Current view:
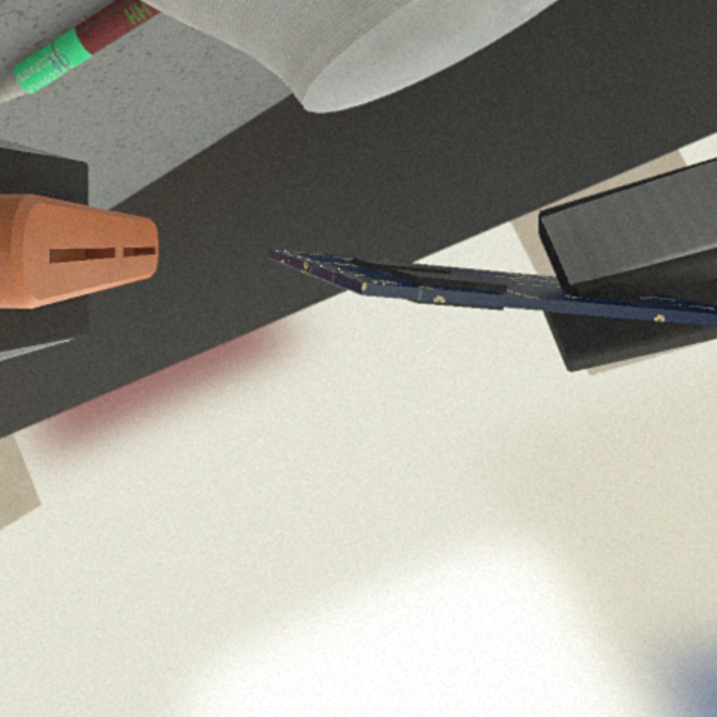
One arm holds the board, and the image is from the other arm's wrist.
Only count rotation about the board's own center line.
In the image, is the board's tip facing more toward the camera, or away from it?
toward

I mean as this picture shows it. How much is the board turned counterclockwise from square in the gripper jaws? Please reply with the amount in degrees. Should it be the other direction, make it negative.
-31.6

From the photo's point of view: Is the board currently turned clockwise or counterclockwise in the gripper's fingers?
clockwise

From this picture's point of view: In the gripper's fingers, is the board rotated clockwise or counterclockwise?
clockwise

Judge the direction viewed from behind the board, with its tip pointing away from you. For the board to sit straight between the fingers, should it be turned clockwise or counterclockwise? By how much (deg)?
clockwise, 31.6°
